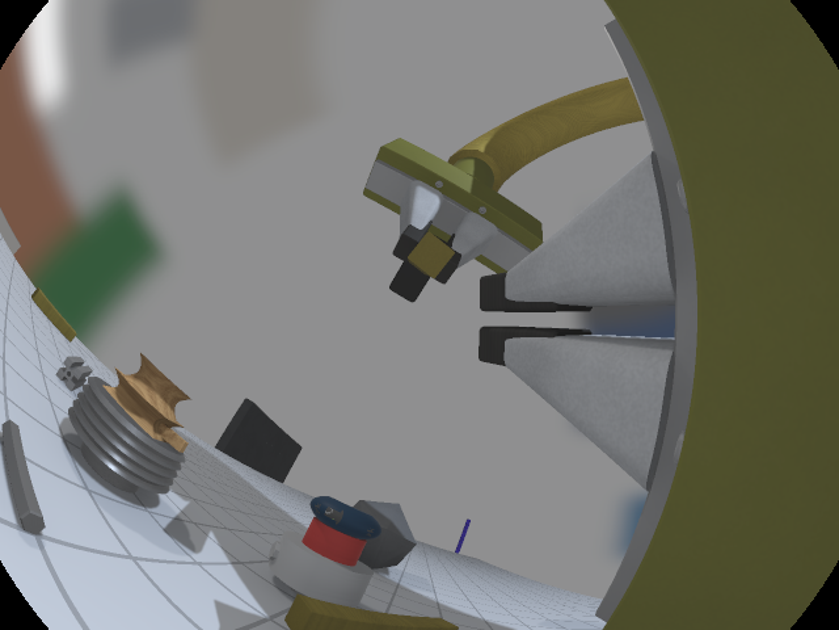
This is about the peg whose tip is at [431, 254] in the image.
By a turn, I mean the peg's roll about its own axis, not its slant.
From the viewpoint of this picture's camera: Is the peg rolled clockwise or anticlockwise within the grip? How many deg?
8° clockwise
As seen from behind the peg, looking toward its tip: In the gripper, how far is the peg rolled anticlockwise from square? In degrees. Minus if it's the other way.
8
